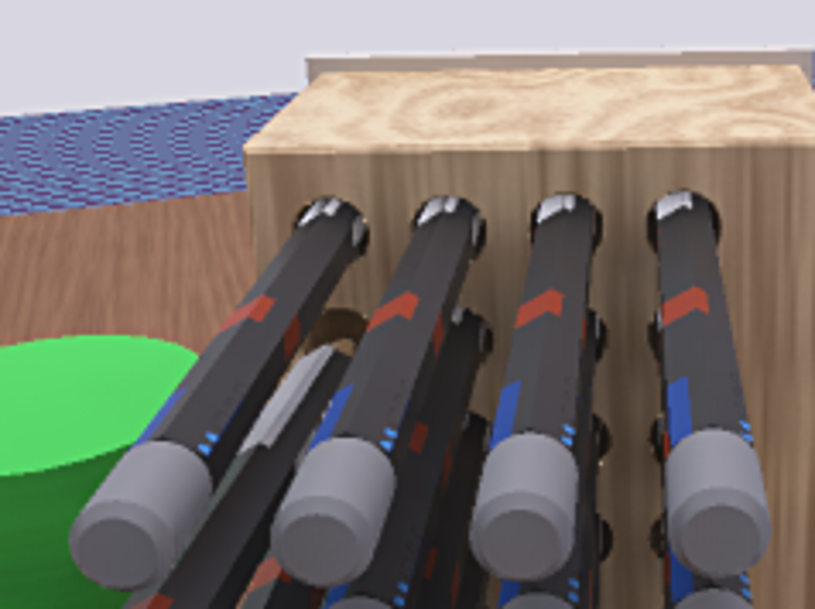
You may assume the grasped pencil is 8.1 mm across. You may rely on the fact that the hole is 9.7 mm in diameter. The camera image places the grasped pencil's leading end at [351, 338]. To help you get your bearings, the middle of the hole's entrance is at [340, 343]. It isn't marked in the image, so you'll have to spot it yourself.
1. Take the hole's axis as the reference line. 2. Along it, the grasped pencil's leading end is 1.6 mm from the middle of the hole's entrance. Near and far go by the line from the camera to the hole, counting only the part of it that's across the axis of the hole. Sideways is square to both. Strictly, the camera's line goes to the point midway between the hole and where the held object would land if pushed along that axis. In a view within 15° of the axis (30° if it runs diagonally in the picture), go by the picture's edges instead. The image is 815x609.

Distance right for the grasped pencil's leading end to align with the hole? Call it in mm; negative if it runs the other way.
-1.1

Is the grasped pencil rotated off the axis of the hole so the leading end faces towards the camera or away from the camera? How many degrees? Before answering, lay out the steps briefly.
If it were straight, the grasped pencil would be seen about 26° from end-on
It's seen about 23° from end-on
Its back end leans 26 - 23 = 3° towards the camera, so its leading end points away from the camera
=> Away, 3 degrees

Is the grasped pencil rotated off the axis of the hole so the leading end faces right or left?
Right

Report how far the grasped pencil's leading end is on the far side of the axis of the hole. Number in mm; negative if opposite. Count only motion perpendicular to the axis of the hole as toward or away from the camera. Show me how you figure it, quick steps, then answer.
Leading end at [351, 338], hole at [340, 343]
Gap along the axis ≈ 1.6 mm
Pushed straight in, it lands at [353, 334]
Its miss has a component of 13.9 px towards the camera
Scale that way ≈ 6.8 px/mm
Offset = 13.9 / 6.8 = 2.0 mm
=> -2.0

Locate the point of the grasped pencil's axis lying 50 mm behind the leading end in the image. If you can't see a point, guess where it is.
[243, 509]

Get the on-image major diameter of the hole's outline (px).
73 px

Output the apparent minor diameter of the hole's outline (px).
65 px

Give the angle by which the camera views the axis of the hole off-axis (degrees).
26 degrees

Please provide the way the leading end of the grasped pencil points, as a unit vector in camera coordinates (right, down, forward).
[-0.01, -0.24, 0.97]

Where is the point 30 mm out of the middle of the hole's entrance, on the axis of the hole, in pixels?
[286, 447]

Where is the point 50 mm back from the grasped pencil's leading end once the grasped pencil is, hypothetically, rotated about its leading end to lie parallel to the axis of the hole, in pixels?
[250, 539]
